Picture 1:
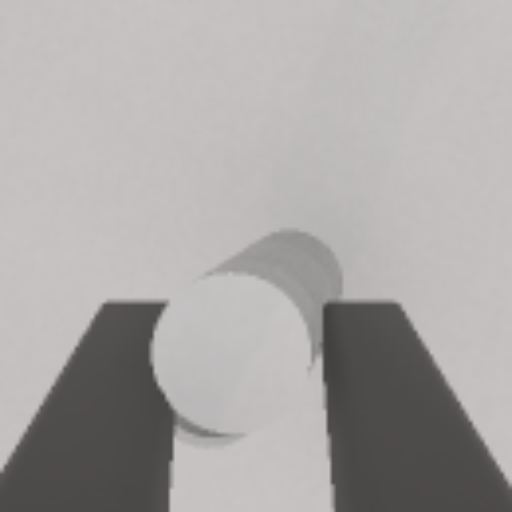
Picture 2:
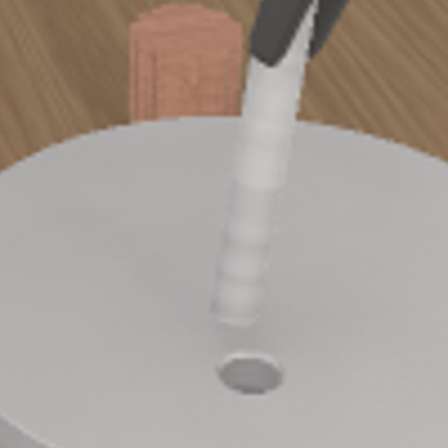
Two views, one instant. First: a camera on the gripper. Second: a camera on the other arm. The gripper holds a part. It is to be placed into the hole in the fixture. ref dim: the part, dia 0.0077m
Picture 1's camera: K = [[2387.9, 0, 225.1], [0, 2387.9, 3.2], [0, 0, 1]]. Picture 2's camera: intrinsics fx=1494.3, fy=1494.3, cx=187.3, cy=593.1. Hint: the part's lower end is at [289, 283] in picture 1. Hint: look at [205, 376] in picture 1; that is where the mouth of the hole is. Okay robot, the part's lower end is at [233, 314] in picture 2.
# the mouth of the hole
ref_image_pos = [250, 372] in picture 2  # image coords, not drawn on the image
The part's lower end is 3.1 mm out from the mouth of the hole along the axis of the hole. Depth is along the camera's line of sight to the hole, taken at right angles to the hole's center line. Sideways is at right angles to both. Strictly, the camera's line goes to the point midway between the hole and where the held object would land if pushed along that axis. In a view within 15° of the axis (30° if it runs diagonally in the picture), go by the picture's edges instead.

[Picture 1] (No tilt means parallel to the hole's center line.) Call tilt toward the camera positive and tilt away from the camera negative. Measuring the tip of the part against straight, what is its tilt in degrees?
-14°

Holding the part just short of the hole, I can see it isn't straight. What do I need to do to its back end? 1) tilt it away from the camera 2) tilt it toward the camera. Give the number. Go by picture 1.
1

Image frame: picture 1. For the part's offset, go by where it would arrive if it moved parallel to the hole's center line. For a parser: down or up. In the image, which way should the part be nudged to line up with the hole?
down

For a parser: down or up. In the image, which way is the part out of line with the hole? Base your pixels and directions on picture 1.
up

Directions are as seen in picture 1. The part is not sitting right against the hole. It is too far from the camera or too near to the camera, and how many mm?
Too near to the camera, by 9.5 mm.

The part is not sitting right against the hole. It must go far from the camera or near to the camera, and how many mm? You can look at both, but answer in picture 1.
Far from the camera, by 9.5 mm.

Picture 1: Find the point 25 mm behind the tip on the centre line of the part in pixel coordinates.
[270, 307]

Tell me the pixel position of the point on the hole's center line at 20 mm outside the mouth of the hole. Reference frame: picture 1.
[108, 413]

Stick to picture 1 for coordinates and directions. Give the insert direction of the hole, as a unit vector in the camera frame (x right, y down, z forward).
[0.31, 0.03, 0.95]

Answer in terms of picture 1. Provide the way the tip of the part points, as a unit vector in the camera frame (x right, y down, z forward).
[0.07, 0.06, 1.00]

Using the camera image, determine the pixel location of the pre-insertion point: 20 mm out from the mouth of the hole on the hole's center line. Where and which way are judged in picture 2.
[262, 258]

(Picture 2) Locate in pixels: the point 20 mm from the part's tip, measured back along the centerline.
[256, 187]

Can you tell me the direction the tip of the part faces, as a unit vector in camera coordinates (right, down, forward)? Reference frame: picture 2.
[-0.15, 0.83, 0.54]

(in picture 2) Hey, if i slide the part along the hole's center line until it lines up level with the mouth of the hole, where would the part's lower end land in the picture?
[232, 331]

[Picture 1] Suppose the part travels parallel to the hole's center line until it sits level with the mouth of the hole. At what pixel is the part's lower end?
[301, 280]

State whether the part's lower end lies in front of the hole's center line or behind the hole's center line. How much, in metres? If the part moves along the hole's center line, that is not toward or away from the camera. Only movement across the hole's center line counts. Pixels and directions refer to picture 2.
0.0099 m behind

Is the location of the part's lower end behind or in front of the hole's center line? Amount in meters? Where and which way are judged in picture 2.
0.0099 m behind
